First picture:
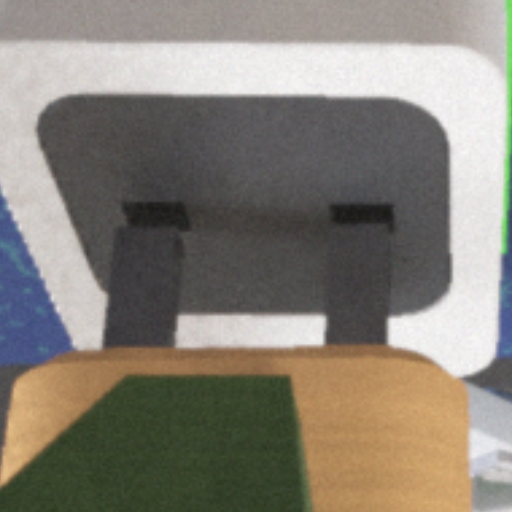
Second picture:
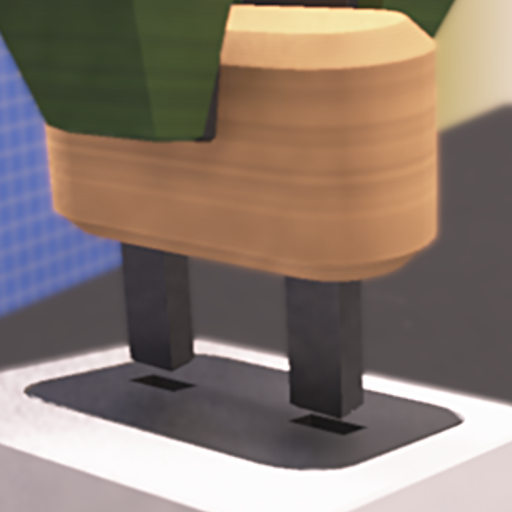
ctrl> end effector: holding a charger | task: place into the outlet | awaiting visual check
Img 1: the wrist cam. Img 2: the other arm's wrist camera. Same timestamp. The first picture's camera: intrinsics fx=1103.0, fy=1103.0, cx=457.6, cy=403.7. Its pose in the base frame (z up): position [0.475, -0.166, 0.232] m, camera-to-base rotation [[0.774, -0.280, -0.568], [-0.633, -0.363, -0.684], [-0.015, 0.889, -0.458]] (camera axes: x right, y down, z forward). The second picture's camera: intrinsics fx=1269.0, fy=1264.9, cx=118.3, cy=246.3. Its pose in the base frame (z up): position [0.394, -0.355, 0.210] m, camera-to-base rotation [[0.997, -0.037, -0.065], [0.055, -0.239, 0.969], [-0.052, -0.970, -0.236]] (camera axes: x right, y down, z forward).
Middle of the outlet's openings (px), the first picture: x=259, y=217
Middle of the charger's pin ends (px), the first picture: x=255, y=231
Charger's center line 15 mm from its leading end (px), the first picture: x=247, y=360
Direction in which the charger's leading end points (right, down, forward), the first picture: [-0.02, -0.92, 0.39]
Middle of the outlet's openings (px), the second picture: x=240, y=402
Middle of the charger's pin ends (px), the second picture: x=240, y=383
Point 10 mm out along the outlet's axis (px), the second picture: x=245, y=311
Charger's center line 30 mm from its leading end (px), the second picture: x=225, y=111
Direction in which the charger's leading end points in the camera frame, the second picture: [0.08, 0.95, 0.31]
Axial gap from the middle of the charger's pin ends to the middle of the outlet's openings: 2 mm
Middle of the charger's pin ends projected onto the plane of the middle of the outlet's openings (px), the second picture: x=239, y=402
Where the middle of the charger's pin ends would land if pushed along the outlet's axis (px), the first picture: x=257, y=217

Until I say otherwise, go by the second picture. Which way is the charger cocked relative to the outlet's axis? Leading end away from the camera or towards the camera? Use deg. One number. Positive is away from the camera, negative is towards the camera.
11

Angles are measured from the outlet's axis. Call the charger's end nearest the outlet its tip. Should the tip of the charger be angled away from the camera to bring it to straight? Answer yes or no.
no

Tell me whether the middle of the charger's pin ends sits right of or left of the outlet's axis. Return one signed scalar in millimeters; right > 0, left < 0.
0

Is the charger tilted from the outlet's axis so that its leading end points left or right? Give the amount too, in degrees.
Right, 6°

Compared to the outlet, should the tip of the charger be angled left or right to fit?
Left.

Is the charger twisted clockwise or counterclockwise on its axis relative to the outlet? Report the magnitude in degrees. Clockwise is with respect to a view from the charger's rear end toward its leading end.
0°
